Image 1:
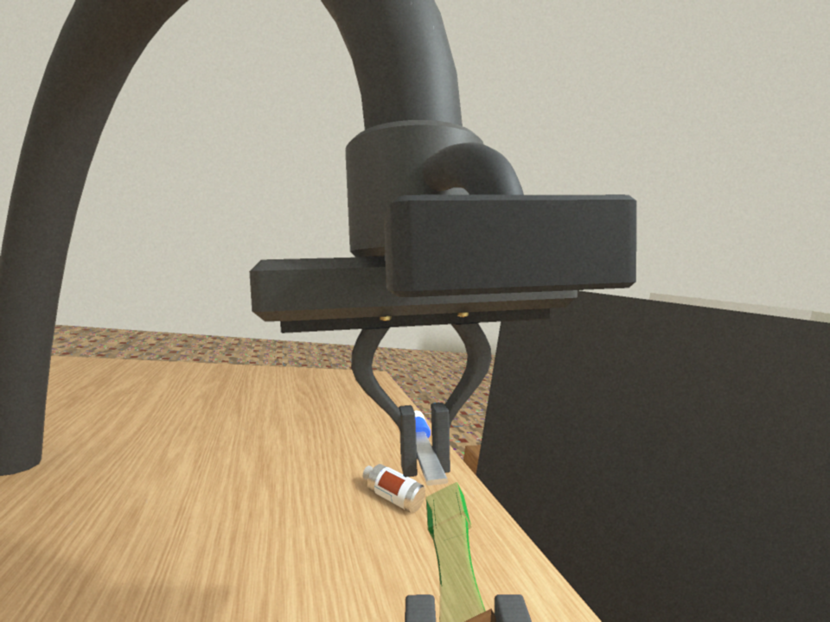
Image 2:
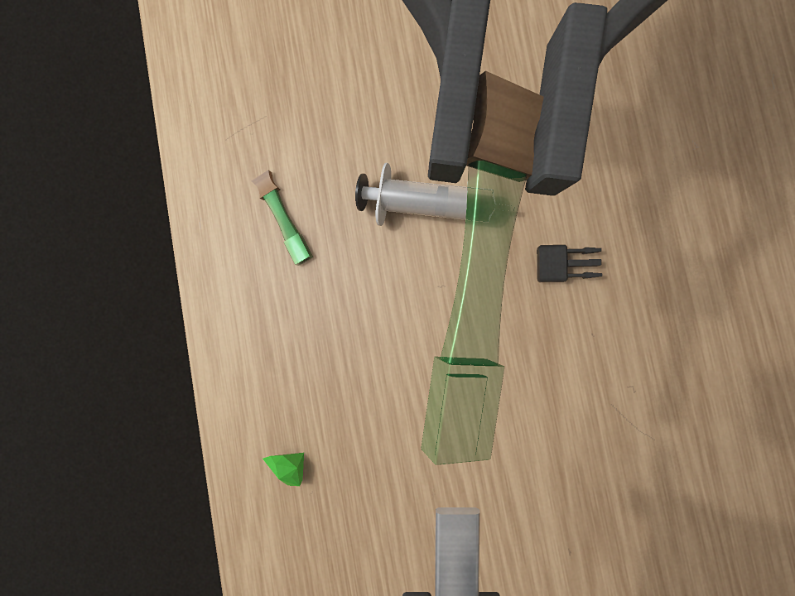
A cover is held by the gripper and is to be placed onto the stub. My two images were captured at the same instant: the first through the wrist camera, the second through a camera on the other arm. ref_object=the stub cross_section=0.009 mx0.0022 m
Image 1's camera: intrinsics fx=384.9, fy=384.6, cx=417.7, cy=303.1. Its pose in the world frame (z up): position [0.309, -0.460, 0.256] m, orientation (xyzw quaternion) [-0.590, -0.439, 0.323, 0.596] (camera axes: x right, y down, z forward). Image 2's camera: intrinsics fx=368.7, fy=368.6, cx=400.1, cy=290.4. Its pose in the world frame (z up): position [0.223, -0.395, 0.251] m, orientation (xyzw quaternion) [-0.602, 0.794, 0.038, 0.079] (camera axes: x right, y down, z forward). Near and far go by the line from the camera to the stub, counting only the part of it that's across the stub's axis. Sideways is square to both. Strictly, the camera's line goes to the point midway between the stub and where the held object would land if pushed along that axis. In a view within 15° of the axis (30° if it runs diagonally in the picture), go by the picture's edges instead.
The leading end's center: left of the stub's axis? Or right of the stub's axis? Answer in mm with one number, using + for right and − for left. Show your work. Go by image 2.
Leading end at (455, 455), stub at (457, 510)
Gap along the axis ≈ 11.6 mm
Pushed straight on, it lands at (455, 511)
Its miss has a component of 2.6 px left
Scale that way ≈ 5.04 px/mm
Offset = 2.6 / 5.04 = 0.5 mm
So: -0.5
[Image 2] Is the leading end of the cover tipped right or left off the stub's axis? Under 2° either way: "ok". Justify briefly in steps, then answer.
Leading end at (455, 455)
50 mm back along its center line: (492, 205)
If it were straight, that would be at (457, 202)
The difference has a component of 35.4 px right
At about 5.27 px/mm, that's 35.4 / 5.27 = 6.7 mm
Its rear end leans asin(6.7 / 50) = 8° that way, so its leading end points left
So: Left
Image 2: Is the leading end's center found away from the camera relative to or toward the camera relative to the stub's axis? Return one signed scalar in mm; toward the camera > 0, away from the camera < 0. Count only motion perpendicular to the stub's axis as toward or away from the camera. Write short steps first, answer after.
Image 2: leading end at (455, 455), stub at (457, 510)
Image 1: leading end at (444, 496), stub at (437, 482)
Let g be the gap along the axis, d the offset away from image 2's camera, and s the offset to the right in image 2
s ≈ -0.5 mm
In image 2 it looks 9.5 mm out along the axis: 0.83 g + 0.56 d = 9.5
In image 1 it looks 0.6 mm across the axis (right is positive): -0.48 d - 0.88 s = 0.6
Solving: g = 11.7 mm, d = -0.3 mm
So: 0.3
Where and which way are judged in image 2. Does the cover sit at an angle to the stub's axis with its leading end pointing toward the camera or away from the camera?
Toward
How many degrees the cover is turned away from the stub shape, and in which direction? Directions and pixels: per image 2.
24° counterclockwise
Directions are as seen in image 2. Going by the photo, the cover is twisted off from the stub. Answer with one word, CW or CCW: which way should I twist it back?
CW
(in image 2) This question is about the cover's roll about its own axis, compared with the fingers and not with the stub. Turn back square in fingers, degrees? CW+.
+27°
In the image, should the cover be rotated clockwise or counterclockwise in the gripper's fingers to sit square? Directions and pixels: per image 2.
clockwise
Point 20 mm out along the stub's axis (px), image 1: (448, 509)
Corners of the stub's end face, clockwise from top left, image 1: (426, 480), (448, 478), (448, 483), (426, 486)
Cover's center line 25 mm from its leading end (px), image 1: (451, 540)
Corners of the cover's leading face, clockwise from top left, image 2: (419, 449), (473, 445), (491, 460), (435, 466)
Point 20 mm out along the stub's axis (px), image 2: (458, 413)
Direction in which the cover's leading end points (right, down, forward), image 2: [-0.14, 0.99, 0.04]
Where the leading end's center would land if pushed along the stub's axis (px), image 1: (438, 481)
